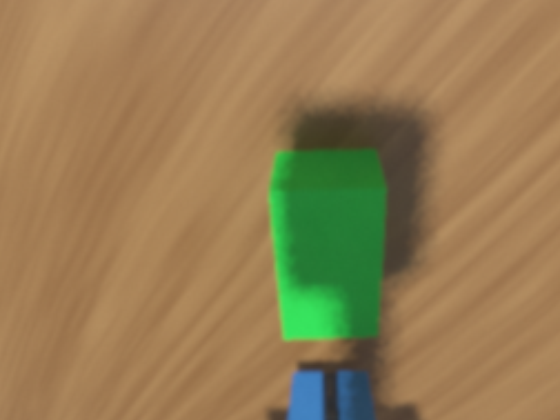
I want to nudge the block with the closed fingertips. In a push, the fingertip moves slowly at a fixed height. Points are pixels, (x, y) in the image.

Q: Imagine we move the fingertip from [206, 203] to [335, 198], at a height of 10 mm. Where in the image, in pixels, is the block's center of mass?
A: [328, 247]

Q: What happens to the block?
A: It slides, and turns clockwise by about 45° (seen from above).
